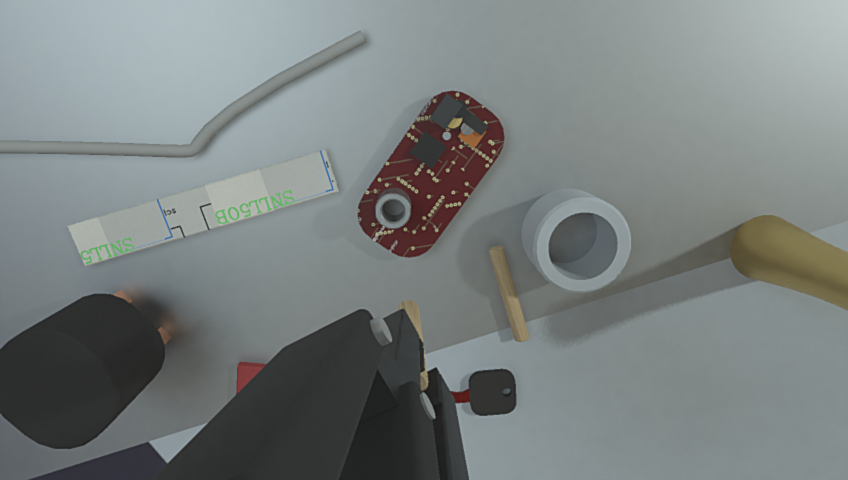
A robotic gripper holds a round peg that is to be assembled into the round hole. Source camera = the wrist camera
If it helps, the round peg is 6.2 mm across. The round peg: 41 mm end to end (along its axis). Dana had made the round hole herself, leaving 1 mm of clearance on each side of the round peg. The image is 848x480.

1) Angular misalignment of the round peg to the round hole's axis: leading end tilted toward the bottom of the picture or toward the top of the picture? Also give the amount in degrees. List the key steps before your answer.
Leading end at x=408, y=308
10 mm back along its center line: x=409, y=323
If it were straight, that would be at x=407, y=321
The difference has a component of 2.7 px toward the bottom of the picture
At about 3.43 px/mm, that's 2.7 / 3.43 = 0.8 mm
Its back end leans asin(0.8 / 10) = 5° that way, so its leading end points toward the top of the picture
Answer: Up, 5°
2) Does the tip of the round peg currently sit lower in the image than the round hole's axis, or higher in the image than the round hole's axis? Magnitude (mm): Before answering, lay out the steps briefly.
Leading end at x=408, y=308, round hole at x=392, y=211
Gap along the axis ≈ 47.5 mm
Pushed straight in, it lands at x=408, y=265
Its miss has a component of 54.7 px toward the bottom of the picture
Scale that way ≈ 2.66 px/mm
Offset = 54.7 / 2.66 = 20.6 mm
Answer: Lower, 20.6 mm
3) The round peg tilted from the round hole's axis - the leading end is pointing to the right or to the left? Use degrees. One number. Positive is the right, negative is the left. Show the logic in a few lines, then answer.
Leading end at x=408, y=308
10 mm back along its center line: x=409, y=323
If it were straight, that would be at x=407, y=321
The difference has a component of 1.5 px to the right
At about 3.63 px/mm, that's 1.5 / 3.63 = 0.4 mm
Its back end leans asin(0.4 / 10) = 2° that way, so its leading end points to the left
Answer: -2
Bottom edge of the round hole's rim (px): x=392, y=222
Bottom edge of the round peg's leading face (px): x=408, y=316
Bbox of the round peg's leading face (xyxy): [399, 300, 416, 316]
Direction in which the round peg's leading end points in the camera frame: [-0.06, -0.30, 0.95]
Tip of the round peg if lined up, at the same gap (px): x=387, y=240
